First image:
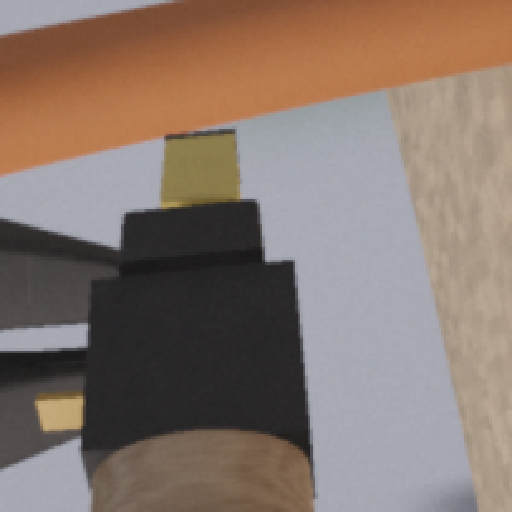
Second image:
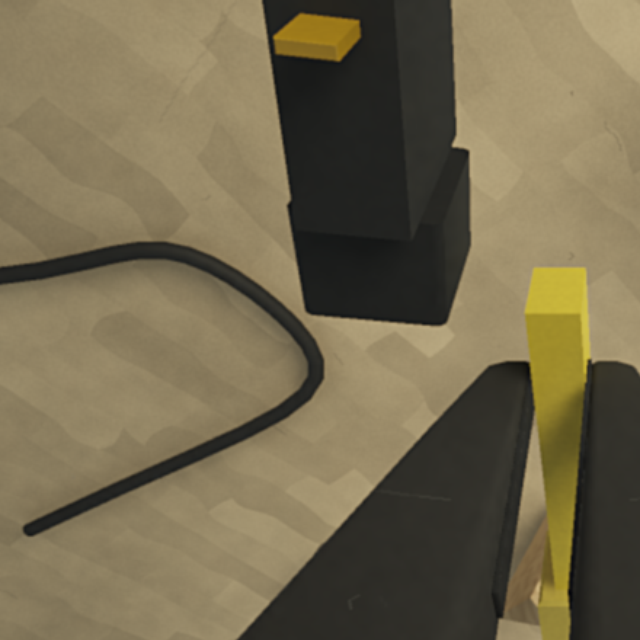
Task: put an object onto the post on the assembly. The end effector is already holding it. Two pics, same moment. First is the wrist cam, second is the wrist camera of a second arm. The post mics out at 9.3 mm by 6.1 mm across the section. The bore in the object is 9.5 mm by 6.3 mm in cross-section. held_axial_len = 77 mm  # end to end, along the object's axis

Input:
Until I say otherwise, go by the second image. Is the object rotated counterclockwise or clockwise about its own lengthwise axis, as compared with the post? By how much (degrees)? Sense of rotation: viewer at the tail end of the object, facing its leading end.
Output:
counterclockwise, 0.7 degrees

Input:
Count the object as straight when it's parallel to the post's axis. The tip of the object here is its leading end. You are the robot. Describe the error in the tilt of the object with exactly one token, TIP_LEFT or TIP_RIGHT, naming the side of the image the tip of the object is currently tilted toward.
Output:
TIP_LEFT

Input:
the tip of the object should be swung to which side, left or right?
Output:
right

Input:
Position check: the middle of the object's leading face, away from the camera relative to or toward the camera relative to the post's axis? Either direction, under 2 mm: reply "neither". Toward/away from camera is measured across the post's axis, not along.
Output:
away

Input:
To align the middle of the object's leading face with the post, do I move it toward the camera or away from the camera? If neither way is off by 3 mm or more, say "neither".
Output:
toward

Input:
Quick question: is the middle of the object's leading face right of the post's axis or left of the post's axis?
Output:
left

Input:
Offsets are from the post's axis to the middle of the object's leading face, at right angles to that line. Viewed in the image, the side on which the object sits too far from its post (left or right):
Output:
Left
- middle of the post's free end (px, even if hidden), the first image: (202, 366)
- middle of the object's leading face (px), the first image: (196, 251)
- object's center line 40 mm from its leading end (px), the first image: (199, 455)
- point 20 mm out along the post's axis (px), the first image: (202, 448)
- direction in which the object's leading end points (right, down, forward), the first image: [-0.03, -0.51, 0.86]
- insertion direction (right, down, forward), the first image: [-0.01, -0.40, 0.91]
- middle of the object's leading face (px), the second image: (394, 276)
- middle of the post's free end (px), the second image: (556, 289)
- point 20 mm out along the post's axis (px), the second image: (542, 115)
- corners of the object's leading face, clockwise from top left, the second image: (349, 231), (472, 243), (446, 329), (302, 316)
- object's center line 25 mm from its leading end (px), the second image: (375, 50)
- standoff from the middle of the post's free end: 1.0 mm
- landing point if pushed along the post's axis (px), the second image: (396, 284)
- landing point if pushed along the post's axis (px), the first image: (196, 248)
